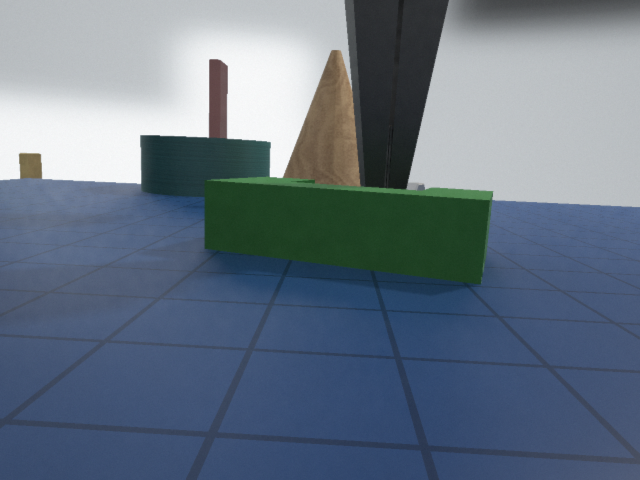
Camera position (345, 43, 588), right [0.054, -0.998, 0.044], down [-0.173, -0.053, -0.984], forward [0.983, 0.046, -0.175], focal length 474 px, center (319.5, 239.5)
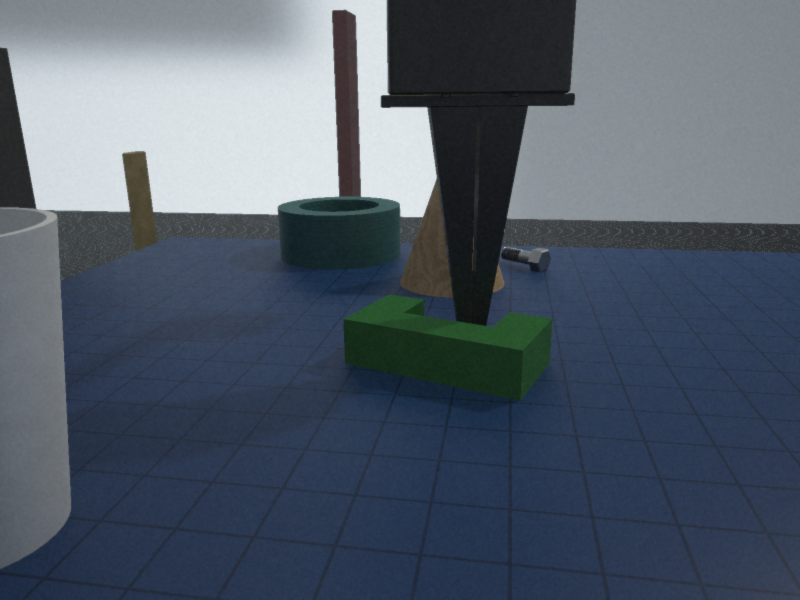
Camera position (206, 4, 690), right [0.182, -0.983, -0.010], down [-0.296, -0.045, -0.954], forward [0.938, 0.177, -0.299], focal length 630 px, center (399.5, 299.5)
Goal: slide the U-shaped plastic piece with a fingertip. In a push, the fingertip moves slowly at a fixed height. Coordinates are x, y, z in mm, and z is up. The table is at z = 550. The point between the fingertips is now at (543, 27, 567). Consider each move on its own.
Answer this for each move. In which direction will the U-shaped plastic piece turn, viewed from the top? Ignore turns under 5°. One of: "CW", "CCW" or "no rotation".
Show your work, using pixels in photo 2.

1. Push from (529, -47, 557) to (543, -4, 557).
Center of mass: (443, 344)
Path: (610, 365) to (525, 350)
Looking along the push, its line passes 28 mm right of the center of mass.
Pushing on the right turns it counterclockwise.
Answer: CCW

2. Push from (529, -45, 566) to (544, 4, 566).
Center of mass: (443, 344)
Path: (606, 348) to (512, 333)
Looking along the push, its line passes 27 mm right of the center of mass.
Pushing on the right turns it counterclockwise.
Answer: CCW

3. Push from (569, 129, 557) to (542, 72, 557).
Center of mass: (443, 344)
Path: (313, 321) to (393, 341)
The line of the push goes through the center of mass.
That leaves almost no lever to turn it.
Answer: no rotation

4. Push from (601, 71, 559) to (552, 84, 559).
Center of mass: (443, 344)
Path: (411, 308) to (376, 333)
Looking along the push, its line passes 48 mm right of the center of mass.
Pushing on the right turns it counterclockwise.
Answer: CCW

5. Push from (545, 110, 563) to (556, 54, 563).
Center of mass: (443, 344)
Path: (331, 327) to (426, 326)
Looking along the push, its line passes 30 mm left of the center of mass.
Pushing on the left turns it clockwise.
Answer: CW

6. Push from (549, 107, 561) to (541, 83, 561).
Center of mass: (443, 344)
Path: (338, 328) to (374, 335)
The line of the push goes through the center of mass.
That leaves almost no lever to turn it.
Answer: no rotation

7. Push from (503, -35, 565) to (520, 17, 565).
Center of mass: (443, 344)
Path: (592, 368) to (487, 350)
Looking along the push, its line passes 1 mm left of the center of mass.
That leaves almost no lever to turn it.
Answer: no rotation
